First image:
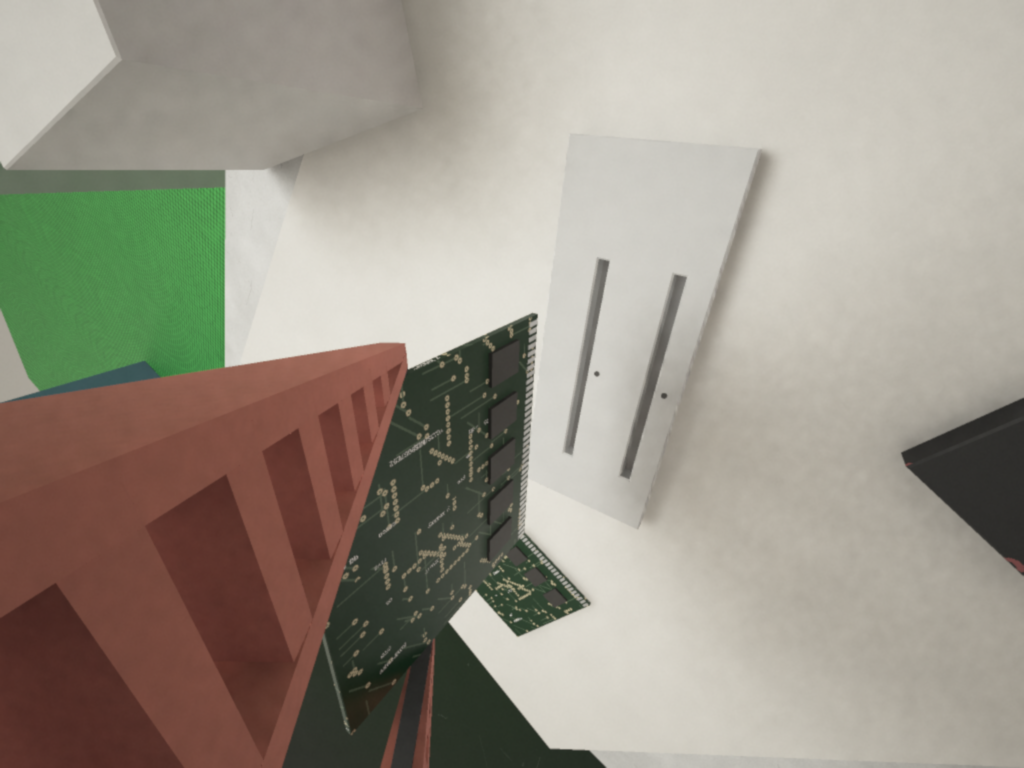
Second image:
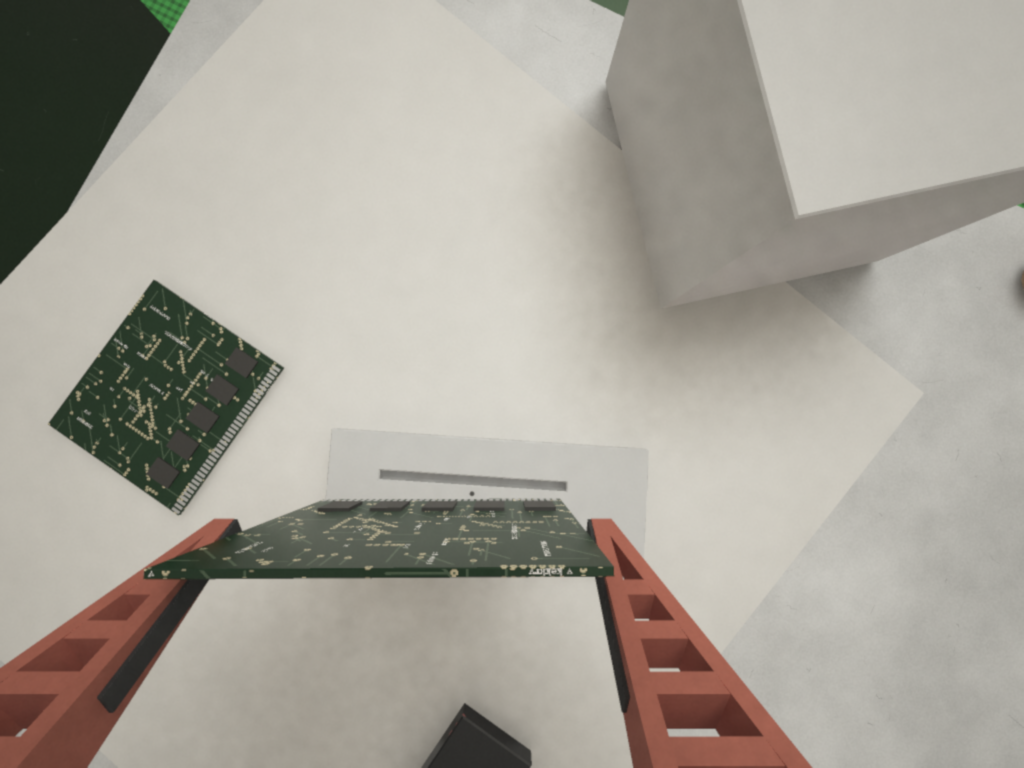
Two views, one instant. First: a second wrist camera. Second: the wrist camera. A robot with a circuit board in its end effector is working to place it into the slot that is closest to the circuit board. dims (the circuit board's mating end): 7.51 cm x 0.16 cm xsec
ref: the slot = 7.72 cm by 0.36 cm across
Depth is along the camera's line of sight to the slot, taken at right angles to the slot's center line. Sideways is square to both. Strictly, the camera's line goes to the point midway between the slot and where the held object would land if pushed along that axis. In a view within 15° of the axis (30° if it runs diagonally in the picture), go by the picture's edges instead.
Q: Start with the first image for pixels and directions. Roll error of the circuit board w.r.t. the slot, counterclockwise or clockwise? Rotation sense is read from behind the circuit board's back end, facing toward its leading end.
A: counterclockwise
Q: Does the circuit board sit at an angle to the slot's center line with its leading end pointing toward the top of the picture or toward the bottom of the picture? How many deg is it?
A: down, 3 degrees
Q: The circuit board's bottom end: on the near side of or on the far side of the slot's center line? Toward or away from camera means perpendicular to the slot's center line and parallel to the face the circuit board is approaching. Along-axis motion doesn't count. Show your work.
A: Leading end at (528, 437), slot at (583, 369)
Gap along the axis ≈ 39.8 mm
Pushed straight in, it lands at (581, 384)
Its miss has a component of 12.4 px to the far side
Scale that way ≈ 2.37 px/mm
Offset = 12.4 / 2.37 = 5.2 mm
=> far side
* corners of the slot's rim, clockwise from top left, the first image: (598, 259), (609, 261), (571, 456), (563, 452)
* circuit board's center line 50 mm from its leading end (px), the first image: (400, 547)
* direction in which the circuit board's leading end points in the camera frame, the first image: [0.55, -0.36, 0.75]
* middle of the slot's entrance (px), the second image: (472, 480)
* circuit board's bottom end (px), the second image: (442, 501)
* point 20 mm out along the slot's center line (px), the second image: (468, 490)
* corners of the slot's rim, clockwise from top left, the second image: (379, 470), (566, 482), (566, 491), (379, 479)
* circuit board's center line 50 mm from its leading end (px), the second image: (407, 542)
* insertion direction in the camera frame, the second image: [0.00, 0.06, 1.00]
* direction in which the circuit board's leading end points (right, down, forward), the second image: [-0.02, 0.10, 0.99]
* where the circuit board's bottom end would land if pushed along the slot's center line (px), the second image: (457, 480)
